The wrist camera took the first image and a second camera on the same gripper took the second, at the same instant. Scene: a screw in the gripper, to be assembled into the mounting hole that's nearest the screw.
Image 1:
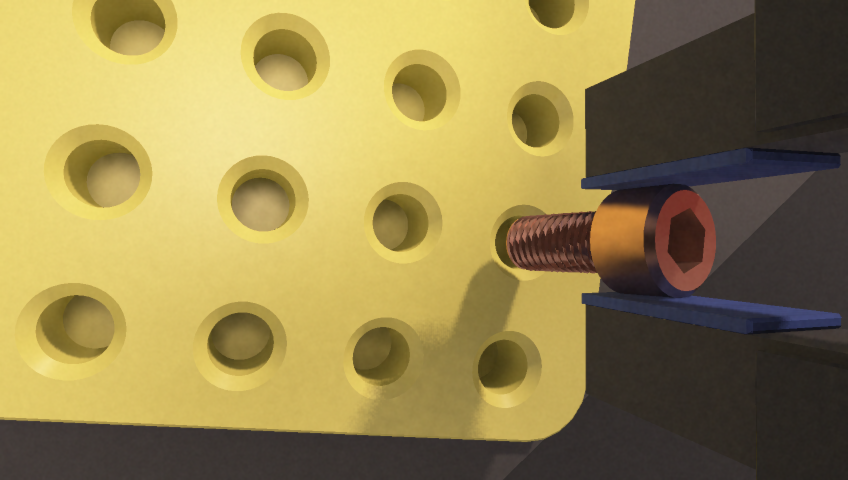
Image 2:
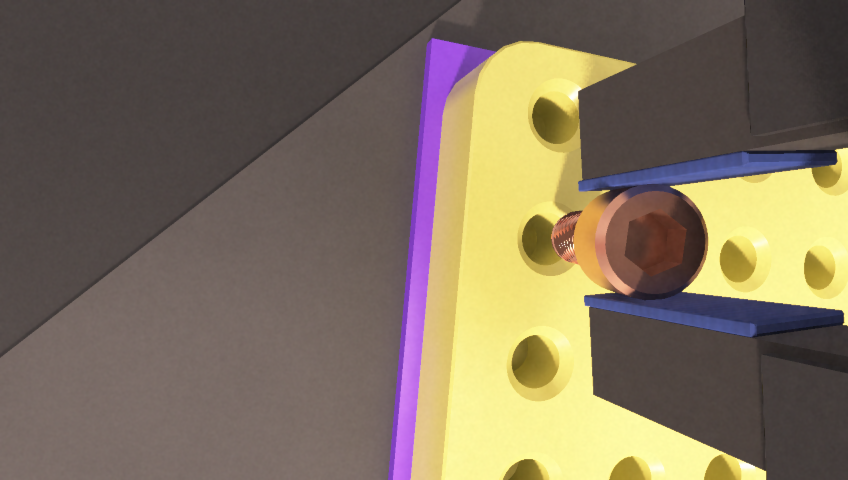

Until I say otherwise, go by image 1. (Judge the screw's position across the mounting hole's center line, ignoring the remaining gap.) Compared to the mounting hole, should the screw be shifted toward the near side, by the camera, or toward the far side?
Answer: Toward the far side, 2.4 mm.
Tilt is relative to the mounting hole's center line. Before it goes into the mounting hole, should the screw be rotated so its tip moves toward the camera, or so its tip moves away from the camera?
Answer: It should be rotated so its tip moves away from the camera.
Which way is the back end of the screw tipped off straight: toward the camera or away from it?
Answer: The back end is tipped away from the camera.
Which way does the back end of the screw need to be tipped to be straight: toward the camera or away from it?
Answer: The back end needs to be tipped toward the camera.
